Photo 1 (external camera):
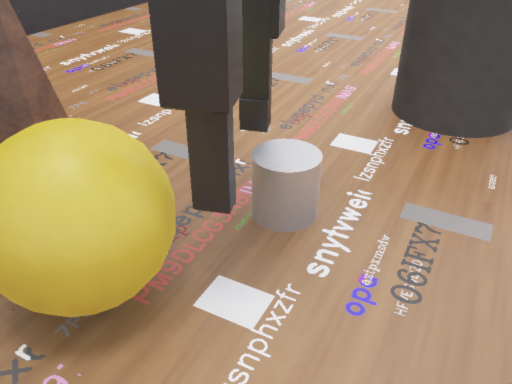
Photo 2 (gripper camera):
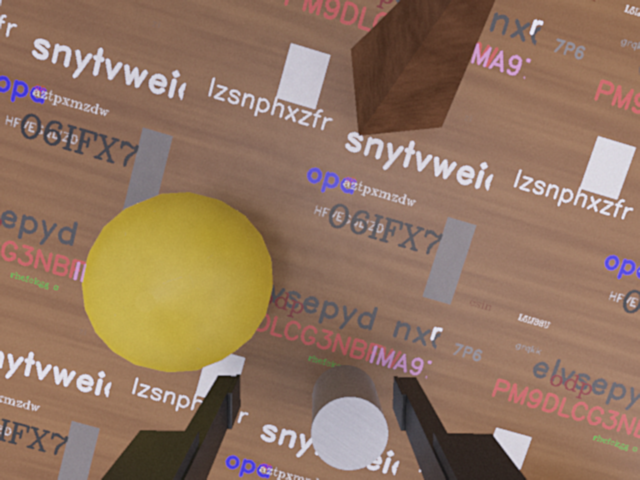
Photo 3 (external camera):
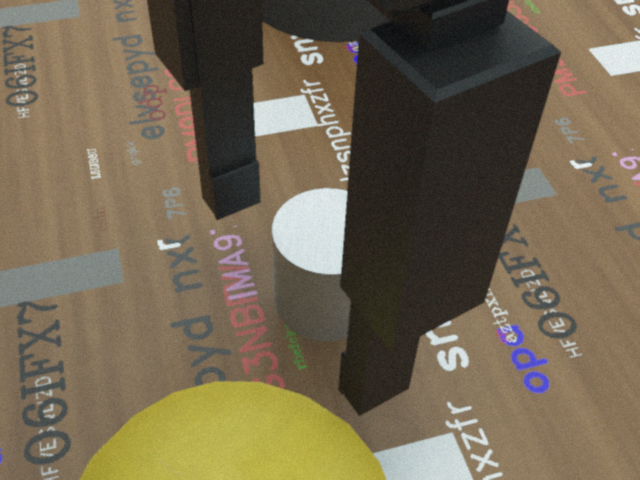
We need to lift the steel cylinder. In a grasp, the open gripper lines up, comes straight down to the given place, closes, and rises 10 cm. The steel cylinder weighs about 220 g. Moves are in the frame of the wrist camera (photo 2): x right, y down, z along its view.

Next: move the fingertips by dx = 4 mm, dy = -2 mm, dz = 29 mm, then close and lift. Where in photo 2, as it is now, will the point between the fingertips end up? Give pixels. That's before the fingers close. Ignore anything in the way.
(324, 364)

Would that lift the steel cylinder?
No

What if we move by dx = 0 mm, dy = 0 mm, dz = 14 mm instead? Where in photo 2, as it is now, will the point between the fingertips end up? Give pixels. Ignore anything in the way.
(316, 379)

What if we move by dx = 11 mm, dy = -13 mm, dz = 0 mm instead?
(341, 360)

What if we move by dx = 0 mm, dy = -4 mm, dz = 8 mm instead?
(317, 374)

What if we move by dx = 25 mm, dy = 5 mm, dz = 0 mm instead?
(375, 402)

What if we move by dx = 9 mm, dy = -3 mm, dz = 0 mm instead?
(338, 383)
